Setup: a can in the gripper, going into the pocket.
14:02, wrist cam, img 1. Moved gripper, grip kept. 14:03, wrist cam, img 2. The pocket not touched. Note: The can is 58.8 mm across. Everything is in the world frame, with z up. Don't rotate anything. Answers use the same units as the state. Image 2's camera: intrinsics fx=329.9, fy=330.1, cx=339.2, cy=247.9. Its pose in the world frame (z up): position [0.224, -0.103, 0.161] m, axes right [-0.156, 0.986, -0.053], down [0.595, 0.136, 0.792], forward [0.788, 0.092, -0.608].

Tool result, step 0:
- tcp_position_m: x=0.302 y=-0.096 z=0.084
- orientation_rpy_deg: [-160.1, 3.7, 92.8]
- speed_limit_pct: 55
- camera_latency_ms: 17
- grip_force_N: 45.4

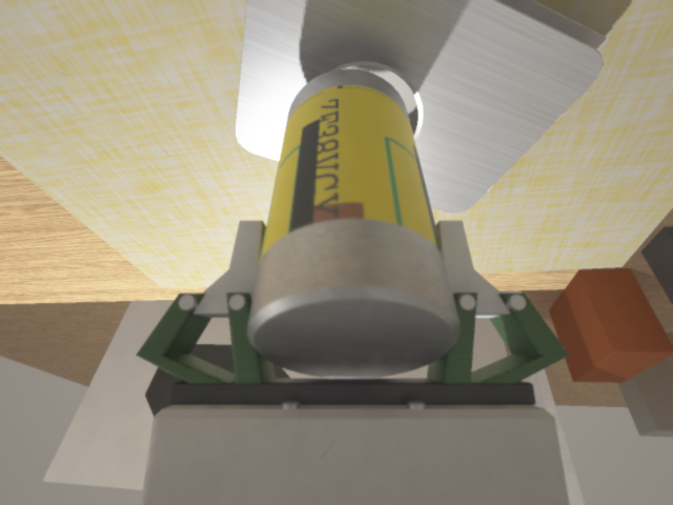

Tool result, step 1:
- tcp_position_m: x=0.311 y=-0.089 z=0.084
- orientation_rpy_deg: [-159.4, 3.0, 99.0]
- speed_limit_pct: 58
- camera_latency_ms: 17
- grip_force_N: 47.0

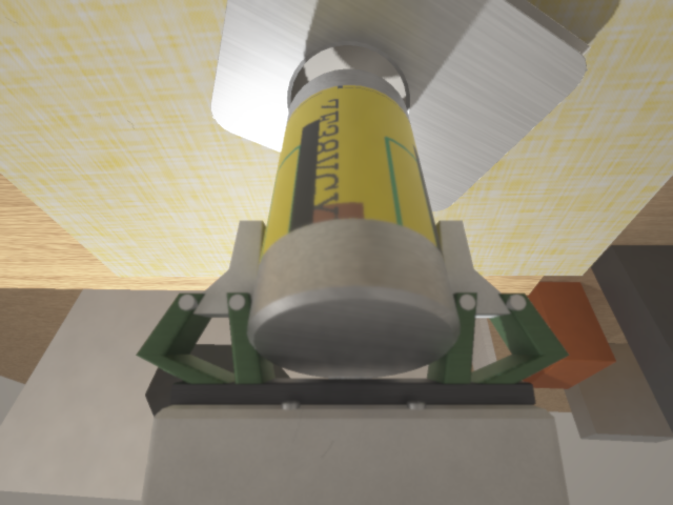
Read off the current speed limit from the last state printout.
58%
